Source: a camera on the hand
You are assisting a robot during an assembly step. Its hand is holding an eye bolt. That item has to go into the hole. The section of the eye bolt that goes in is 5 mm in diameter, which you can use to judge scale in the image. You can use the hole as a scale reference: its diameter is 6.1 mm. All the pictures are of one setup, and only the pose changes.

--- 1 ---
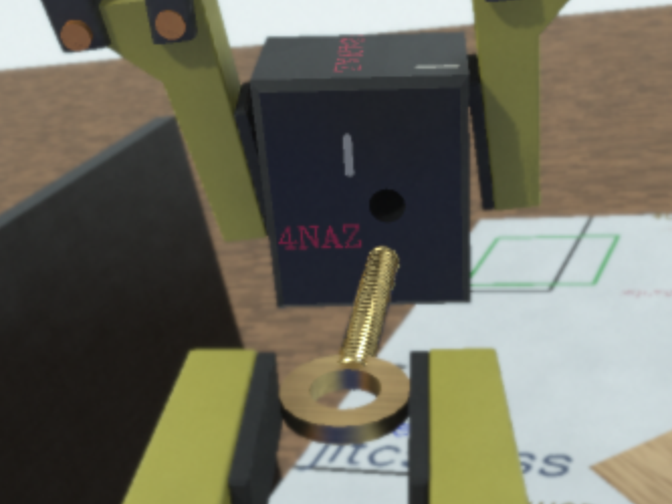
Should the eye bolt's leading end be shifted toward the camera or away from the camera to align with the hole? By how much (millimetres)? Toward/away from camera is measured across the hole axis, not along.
Away, 0.2 mm

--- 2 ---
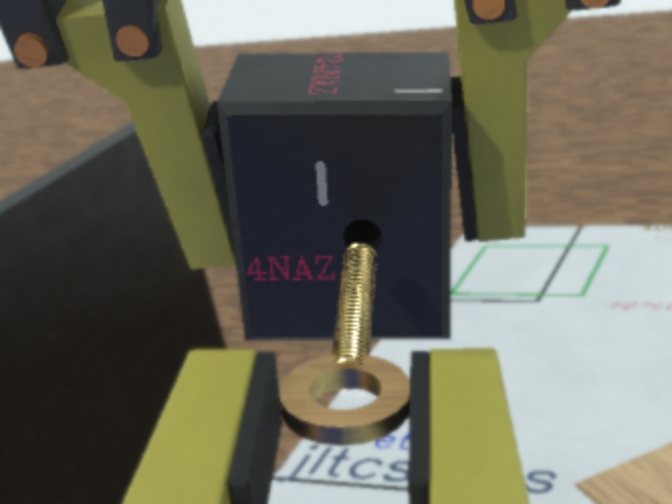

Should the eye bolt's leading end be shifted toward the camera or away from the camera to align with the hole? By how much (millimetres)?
0.0 mm

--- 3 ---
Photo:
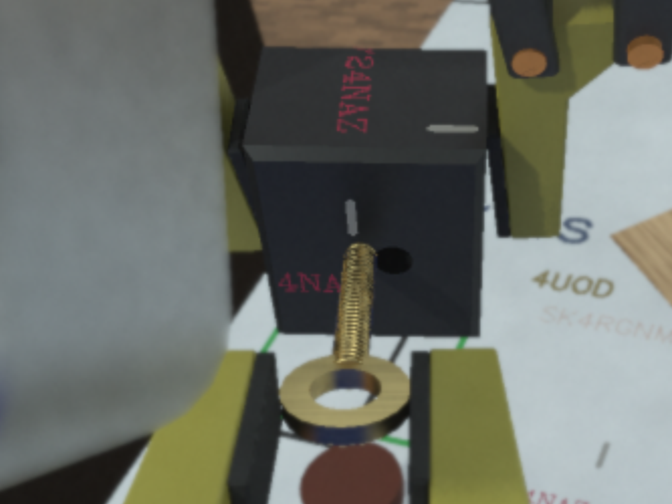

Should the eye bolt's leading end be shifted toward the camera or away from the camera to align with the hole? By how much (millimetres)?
Away, 2.8 mm

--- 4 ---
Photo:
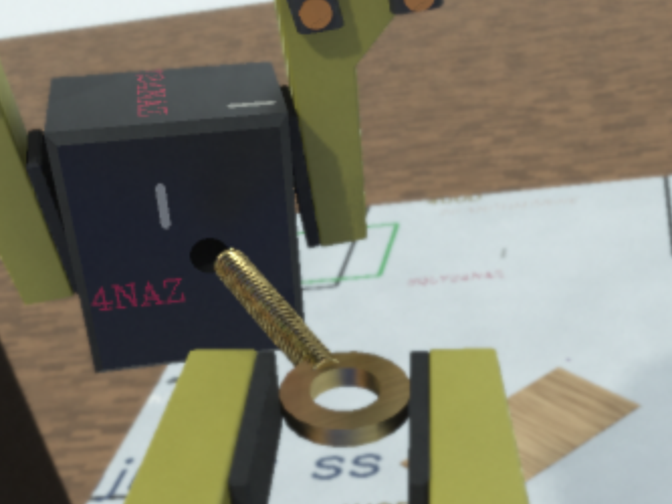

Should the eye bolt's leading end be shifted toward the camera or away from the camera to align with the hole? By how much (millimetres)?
Away, 3.1 mm

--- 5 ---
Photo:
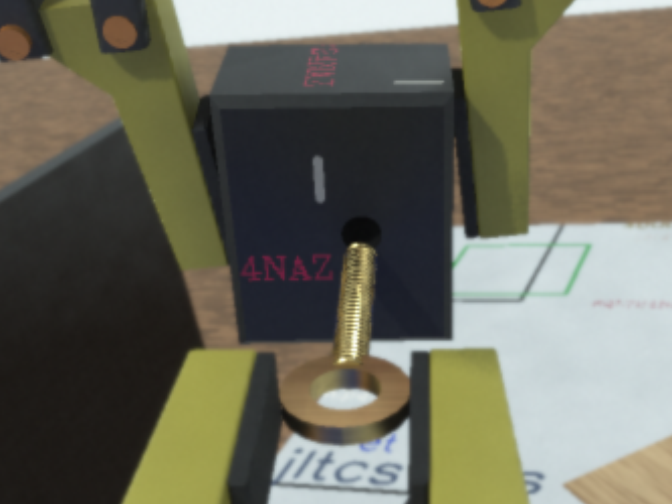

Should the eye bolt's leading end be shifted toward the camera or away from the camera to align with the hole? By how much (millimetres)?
Toward, 3.2 mm

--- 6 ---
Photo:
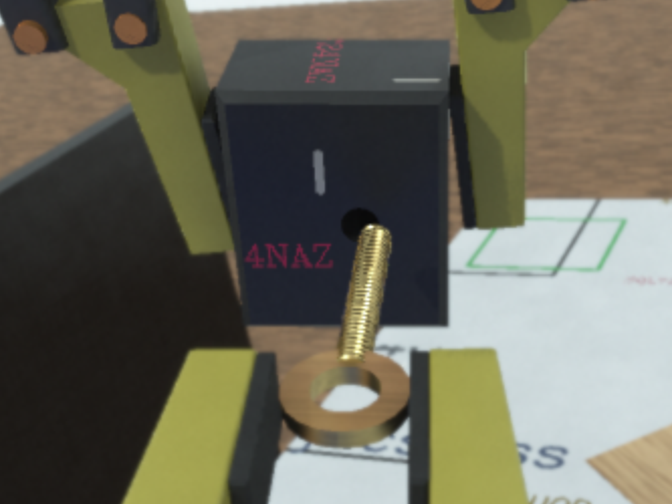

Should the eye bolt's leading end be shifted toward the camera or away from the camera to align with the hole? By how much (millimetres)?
Away, 2.6 mm

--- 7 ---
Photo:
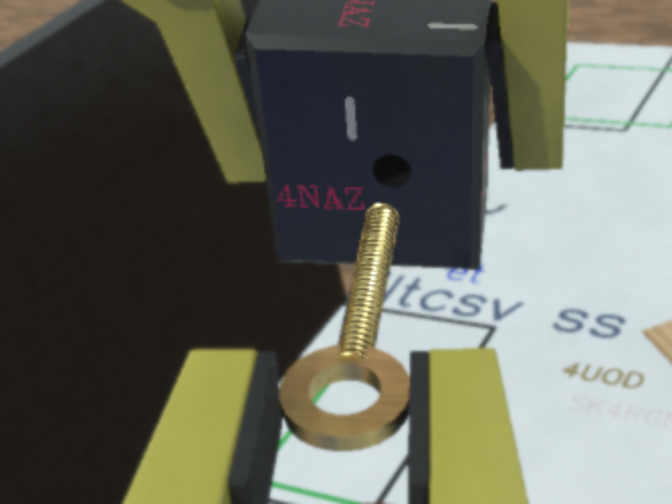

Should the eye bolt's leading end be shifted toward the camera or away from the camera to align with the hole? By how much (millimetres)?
Toward, 0.1 mm

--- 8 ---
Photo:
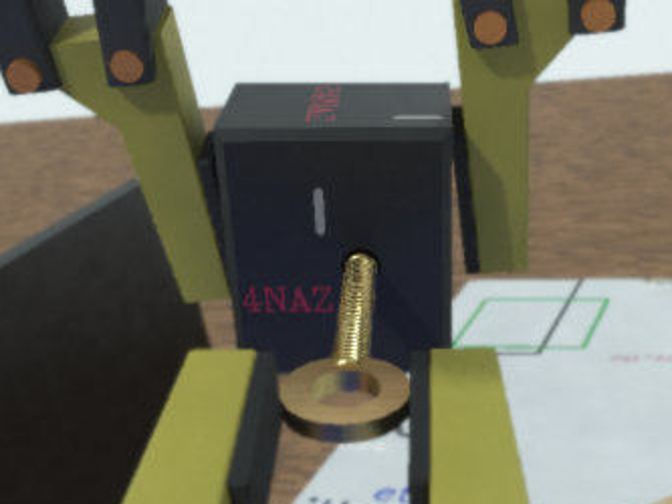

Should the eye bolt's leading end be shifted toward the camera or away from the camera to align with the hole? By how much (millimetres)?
Toward, 0.2 mm
